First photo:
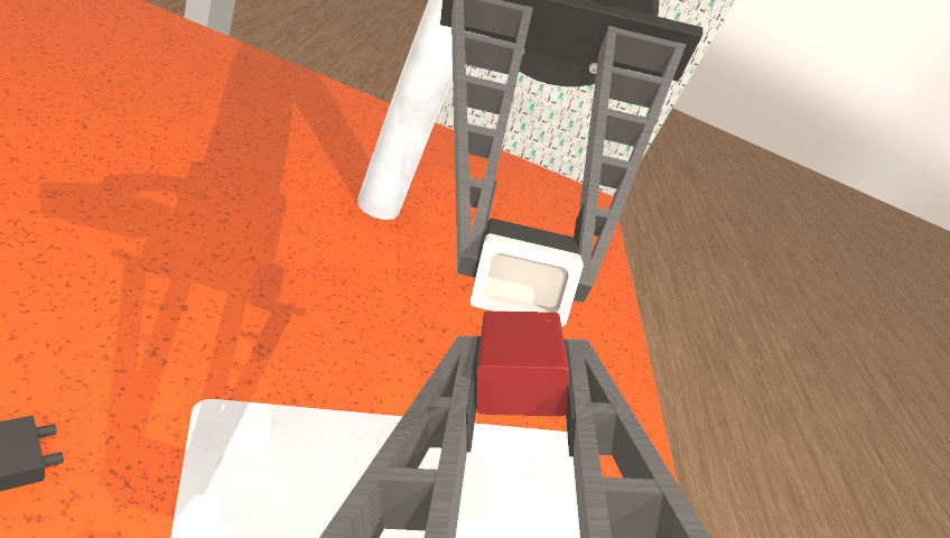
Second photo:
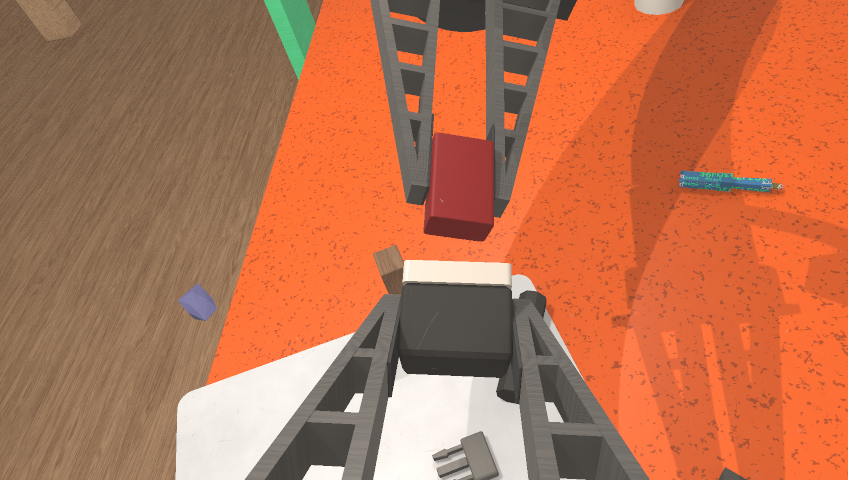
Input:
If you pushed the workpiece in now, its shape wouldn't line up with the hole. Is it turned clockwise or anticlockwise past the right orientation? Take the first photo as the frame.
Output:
It's turned anticlockwise past it.
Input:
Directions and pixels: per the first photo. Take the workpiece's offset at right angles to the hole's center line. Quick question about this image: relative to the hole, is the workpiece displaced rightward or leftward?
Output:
It's displaced leftward.
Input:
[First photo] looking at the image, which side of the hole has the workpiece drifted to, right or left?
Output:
left
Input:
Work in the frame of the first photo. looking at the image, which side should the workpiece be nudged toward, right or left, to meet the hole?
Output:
right
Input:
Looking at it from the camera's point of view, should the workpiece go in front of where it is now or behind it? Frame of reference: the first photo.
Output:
front
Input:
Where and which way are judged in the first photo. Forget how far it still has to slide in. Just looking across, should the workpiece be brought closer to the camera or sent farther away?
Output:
closer
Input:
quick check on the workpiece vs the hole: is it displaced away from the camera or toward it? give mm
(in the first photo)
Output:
away from the camera, 6.7 mm
